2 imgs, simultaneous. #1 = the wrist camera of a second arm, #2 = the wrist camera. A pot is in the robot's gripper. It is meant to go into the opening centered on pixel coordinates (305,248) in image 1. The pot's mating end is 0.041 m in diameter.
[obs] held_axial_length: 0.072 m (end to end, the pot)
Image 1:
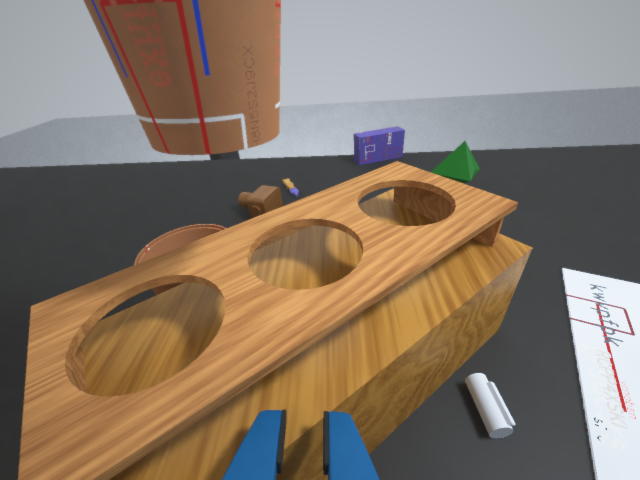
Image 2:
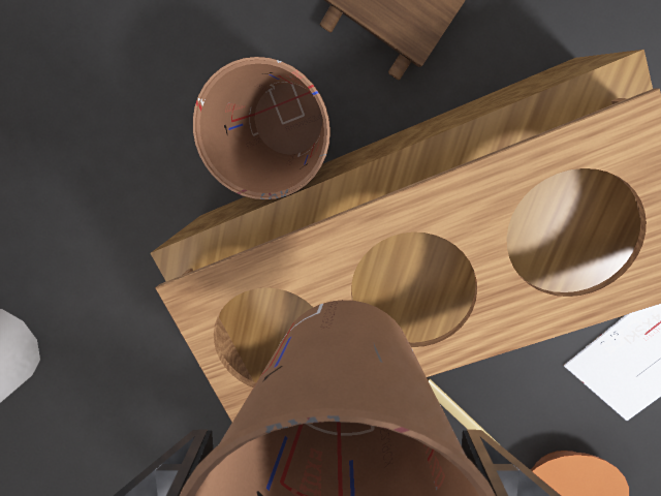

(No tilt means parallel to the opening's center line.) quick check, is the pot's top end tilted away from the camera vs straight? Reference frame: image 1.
yes
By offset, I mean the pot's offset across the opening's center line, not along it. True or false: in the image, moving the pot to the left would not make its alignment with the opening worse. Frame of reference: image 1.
False
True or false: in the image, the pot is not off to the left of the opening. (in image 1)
False
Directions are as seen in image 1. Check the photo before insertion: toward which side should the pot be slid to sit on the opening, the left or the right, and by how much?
The right, 24.7 mm
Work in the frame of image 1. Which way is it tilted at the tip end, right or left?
left
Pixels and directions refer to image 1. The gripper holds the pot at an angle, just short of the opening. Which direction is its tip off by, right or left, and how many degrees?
Left, 2 degrees
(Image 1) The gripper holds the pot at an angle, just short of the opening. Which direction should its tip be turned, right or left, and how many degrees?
Right, 2 degrees
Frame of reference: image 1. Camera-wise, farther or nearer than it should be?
Nearer
